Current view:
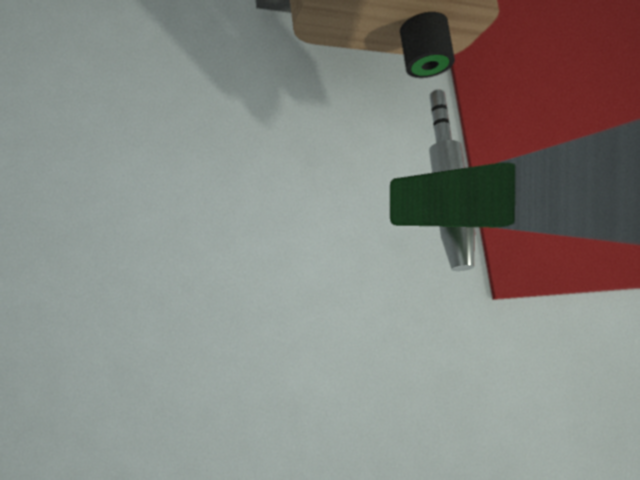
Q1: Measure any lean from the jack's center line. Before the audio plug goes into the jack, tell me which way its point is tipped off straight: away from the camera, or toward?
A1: Away
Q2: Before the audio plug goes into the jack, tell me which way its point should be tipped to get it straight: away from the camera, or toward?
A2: Toward
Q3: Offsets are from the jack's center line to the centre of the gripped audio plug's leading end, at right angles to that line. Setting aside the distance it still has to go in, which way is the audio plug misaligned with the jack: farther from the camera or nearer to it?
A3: Farther
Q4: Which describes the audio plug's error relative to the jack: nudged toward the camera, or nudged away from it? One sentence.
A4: It's nudged away from the camera.
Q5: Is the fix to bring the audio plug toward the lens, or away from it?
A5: Toward the lens, 3 mm.
